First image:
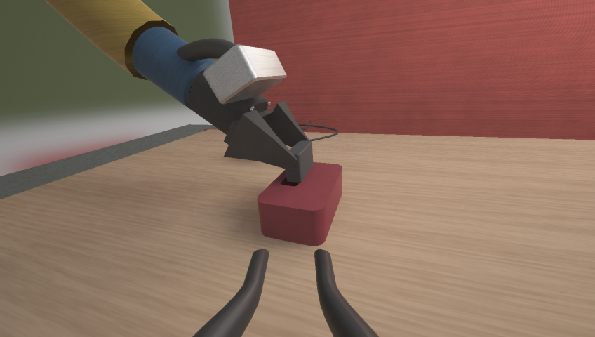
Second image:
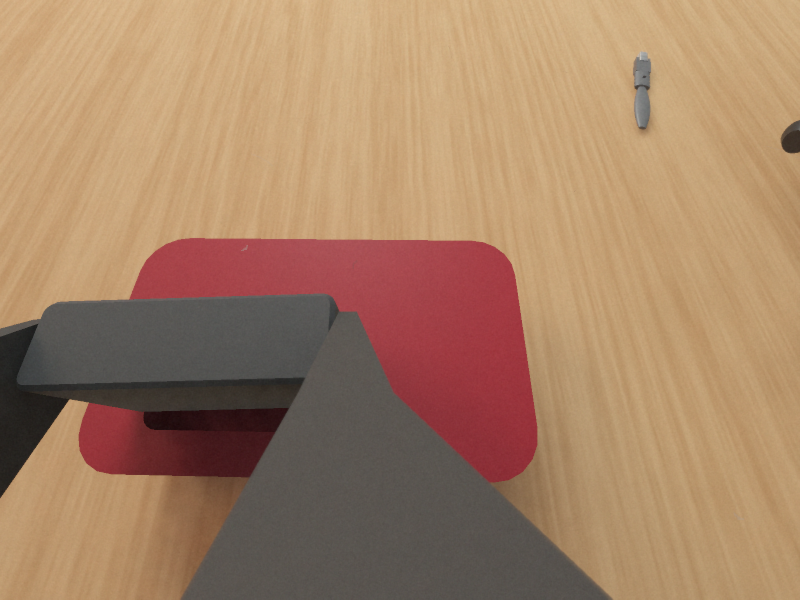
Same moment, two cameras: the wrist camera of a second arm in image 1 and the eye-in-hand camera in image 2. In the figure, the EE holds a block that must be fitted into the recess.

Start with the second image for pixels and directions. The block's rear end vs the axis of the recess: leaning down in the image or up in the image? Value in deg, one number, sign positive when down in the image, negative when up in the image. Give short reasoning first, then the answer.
Leading end at (248, 375)
20 mm back along its center line: (200, 350)
If it were straight, that would be at (202, 345)
The difference has a component of 4.5 px down in the image
At about 5.98 px/mm, that's 4.5 / 5.98 = 0.8 mm
Its rear end leans asin(0.8 / 20) = 2° that way, so its leading end points up in the image
Final answer: 2
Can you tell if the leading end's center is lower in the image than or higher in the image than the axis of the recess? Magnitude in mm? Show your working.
Leading end at (248, 375), recess at (263, 390)
Gap along the axis ≈ 0.7 mm
Pushed straight in, it lands at (250, 376)
Its miss has a component of 15.1 px up in the image
Scale that way ≈ 4.73 px/mm
Offset = 15.1 / 4.73 = 3.2 mm
Final answer: Higher, 3.2 mm
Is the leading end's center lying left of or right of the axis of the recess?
Left
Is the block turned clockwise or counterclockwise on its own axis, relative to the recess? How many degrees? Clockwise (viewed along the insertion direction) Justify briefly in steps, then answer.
Across its leading end, its midline runs from (244, 405) to (253, 347)
Matched to the recess, that would run from (243, 405) to (254, 347)
So it's rolled about 2° counterclockwise
Final answer: Counterclockwise, 2 degrees
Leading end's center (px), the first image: (301, 172)
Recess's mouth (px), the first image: (297, 174)
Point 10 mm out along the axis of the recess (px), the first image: (296, 165)
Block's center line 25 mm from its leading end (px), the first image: (299, 148)
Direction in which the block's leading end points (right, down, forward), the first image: [0.08, 0.93, 0.35]
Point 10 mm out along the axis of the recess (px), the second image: (245, 379)
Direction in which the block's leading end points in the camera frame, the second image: [0.02, 0.41, 0.91]
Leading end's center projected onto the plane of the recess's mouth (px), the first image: (301, 173)
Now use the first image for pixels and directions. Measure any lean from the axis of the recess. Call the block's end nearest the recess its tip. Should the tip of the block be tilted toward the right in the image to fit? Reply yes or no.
no
